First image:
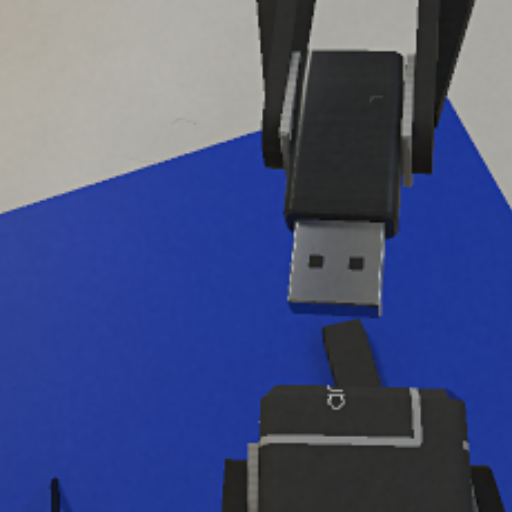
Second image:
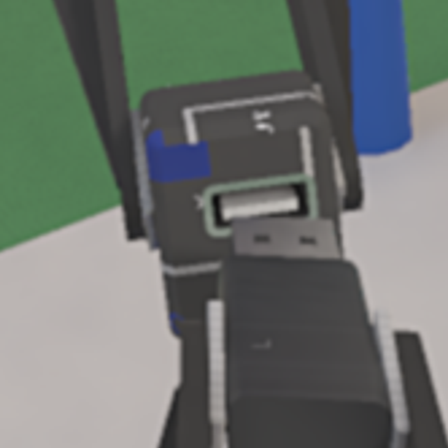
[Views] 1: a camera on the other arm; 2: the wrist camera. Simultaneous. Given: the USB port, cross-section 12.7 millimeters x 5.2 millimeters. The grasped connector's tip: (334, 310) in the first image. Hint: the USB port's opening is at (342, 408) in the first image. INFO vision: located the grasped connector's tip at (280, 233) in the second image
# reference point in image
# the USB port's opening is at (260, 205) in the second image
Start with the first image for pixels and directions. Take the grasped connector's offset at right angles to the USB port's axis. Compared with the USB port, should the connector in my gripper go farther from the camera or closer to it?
It should go farther from the camera.
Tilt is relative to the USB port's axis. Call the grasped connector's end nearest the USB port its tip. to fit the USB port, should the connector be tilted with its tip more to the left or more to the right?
right
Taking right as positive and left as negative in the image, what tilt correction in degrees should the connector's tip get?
5°
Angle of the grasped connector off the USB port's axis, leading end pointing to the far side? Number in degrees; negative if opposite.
-1
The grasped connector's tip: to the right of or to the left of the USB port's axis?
left
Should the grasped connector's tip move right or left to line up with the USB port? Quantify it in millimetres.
0.8 mm right
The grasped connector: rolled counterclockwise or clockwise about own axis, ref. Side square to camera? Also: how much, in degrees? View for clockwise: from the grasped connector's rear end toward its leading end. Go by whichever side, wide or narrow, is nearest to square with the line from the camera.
6° clockwise
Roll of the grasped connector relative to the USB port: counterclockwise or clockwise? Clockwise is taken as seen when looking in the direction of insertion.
clockwise
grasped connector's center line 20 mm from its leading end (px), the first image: (344, 173)
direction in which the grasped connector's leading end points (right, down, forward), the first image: [-0.11, 0.85, -0.52]
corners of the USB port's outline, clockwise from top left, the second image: (209, 193), (306, 180), (310, 217), (214, 230)
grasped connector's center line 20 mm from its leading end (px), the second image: (293, 326)
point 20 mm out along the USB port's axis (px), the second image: (284, 284)
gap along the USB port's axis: 12.2 mm
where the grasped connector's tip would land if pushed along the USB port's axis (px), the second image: (266, 189)
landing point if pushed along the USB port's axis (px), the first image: (335, 404)
